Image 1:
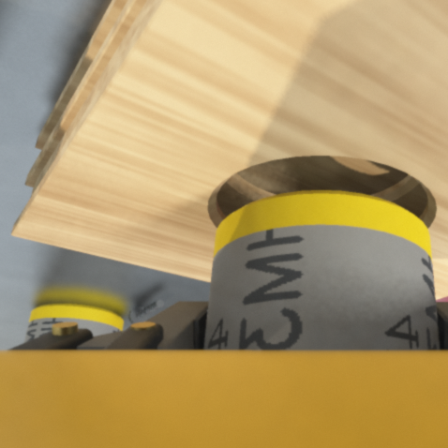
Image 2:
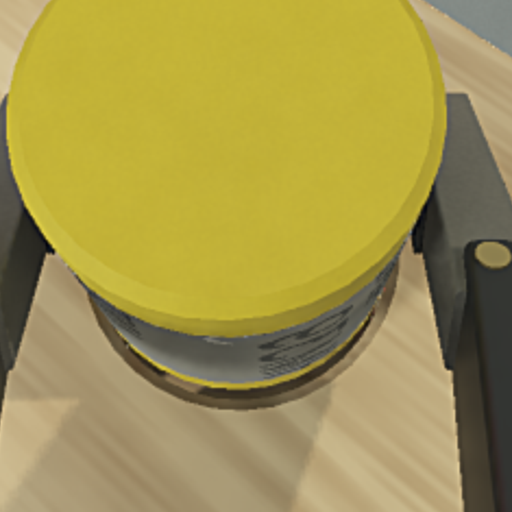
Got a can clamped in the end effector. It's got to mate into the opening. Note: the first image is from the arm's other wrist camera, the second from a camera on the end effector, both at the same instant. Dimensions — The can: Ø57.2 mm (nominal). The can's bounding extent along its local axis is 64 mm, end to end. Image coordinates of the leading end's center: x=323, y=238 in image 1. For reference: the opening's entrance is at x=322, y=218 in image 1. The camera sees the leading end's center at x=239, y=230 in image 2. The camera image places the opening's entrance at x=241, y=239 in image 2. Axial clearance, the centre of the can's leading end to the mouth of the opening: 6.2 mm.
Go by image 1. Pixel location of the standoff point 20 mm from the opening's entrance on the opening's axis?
x=322, y=286
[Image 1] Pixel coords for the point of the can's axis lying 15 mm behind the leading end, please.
x=322, y=291
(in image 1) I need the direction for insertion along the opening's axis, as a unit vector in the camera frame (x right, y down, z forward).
[0.00, -0.91, 0.41]
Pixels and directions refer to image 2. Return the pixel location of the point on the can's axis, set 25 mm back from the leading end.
x=235, y=187
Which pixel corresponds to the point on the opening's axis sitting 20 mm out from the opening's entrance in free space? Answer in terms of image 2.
x=238, y=208
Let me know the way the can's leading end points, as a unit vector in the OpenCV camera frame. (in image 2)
[0.00, 0.48, 0.88]
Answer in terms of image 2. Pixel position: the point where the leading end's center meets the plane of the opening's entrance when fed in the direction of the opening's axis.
x=240, y=239
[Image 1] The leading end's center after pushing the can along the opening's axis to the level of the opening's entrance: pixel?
x=323, y=218
